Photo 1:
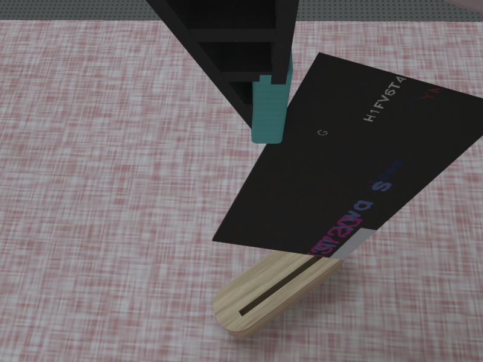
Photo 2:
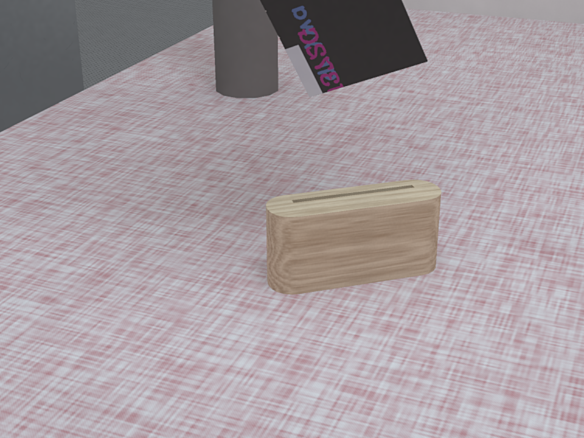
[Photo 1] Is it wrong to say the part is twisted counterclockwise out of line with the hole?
Yes
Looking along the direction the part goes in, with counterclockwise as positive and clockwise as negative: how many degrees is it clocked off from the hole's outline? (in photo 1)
-35°
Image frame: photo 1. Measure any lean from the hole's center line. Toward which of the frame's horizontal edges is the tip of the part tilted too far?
Toward the bottom edge
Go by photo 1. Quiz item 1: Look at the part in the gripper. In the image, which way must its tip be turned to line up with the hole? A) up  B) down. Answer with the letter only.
A
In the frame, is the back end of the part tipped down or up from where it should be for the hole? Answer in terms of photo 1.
up
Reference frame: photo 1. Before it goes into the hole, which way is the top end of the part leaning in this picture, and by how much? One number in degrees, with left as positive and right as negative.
-22°
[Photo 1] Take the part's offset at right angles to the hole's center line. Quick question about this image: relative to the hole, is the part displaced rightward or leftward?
It's displaced leftward.
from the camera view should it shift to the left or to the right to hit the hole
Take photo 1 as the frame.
to the right
